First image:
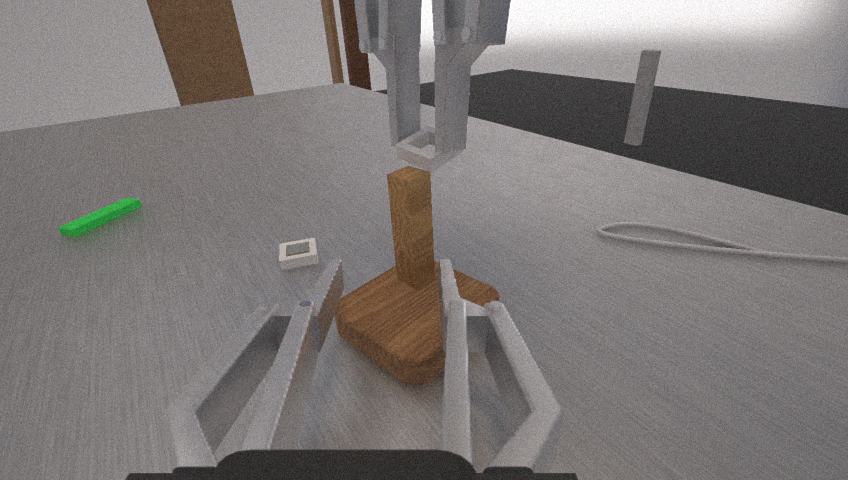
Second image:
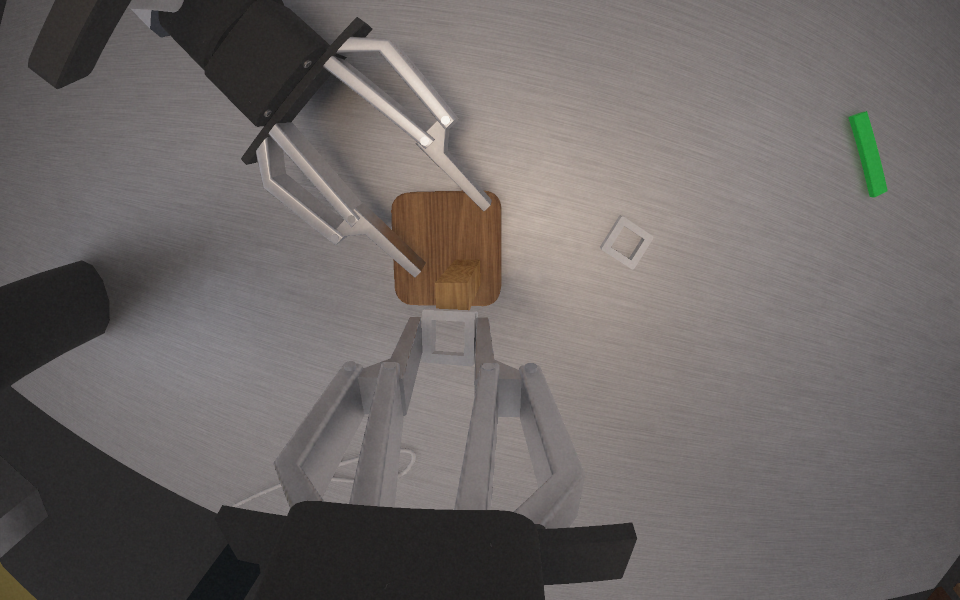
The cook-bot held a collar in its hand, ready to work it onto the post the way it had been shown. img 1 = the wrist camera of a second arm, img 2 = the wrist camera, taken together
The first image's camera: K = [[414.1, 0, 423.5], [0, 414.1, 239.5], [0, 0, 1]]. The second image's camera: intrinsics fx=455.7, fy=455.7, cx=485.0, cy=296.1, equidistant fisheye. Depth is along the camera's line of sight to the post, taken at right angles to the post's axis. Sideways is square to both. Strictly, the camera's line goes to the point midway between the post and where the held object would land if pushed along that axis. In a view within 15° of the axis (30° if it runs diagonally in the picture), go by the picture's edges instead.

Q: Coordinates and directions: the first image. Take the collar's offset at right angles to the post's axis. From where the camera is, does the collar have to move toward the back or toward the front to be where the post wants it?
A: front
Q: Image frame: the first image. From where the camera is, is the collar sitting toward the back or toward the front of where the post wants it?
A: back
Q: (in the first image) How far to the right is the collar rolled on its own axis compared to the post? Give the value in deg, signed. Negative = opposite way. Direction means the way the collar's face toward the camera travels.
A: -1
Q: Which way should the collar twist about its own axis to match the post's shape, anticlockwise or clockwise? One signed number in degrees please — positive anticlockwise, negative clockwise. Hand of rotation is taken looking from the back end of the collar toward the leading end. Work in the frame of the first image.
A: 1
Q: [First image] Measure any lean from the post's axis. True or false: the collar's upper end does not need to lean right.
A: false
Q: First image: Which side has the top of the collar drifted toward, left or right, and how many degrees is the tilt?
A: Left, 3°
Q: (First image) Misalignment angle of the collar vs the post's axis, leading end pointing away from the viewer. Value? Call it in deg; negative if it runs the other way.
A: 12
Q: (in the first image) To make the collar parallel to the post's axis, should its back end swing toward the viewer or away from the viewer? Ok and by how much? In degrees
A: 12° away
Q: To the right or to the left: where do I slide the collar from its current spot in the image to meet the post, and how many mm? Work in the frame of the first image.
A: To the left, 11 mm
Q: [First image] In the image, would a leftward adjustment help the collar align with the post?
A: Yes
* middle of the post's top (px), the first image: [408, 173]
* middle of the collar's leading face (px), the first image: [430, 154]
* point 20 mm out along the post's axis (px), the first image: [405, 132]
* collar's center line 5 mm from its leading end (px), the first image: [429, 145]
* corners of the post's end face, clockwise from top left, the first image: [386, 174], [408, 165], [430, 171], [408, 181]
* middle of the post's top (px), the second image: [451, 298]
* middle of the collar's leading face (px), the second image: [451, 335]
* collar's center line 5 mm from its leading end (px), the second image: [449, 337]
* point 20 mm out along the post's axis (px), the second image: [444, 310]
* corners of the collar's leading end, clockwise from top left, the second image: [427, 308], [478, 310], [476, 363], [426, 359]
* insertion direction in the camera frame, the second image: [0.08, -0.25, 0.96]
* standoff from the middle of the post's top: 5 mm
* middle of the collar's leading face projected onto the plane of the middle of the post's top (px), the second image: [453, 332]
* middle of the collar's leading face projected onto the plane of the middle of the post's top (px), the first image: [430, 163]
